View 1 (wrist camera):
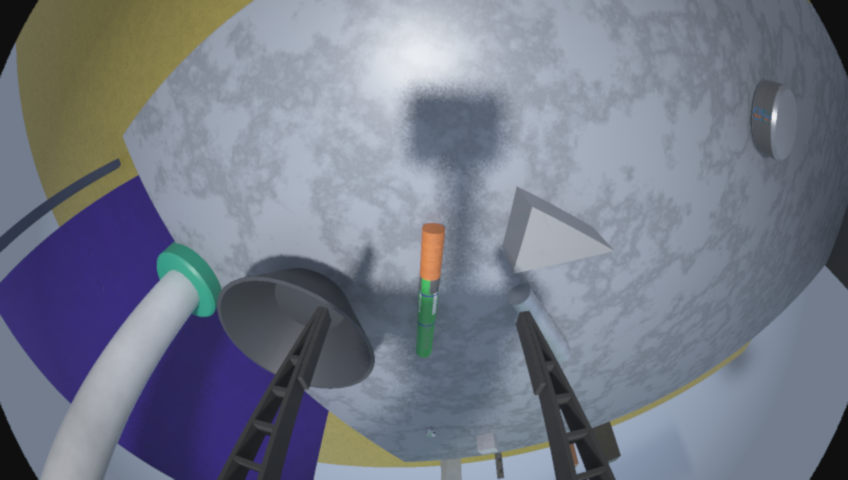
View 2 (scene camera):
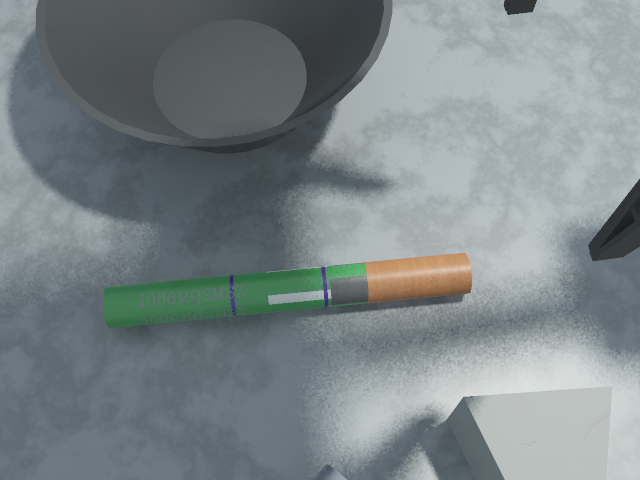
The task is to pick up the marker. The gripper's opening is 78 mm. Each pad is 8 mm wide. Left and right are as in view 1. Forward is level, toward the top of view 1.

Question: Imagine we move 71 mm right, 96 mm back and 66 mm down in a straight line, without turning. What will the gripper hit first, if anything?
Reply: Nothing
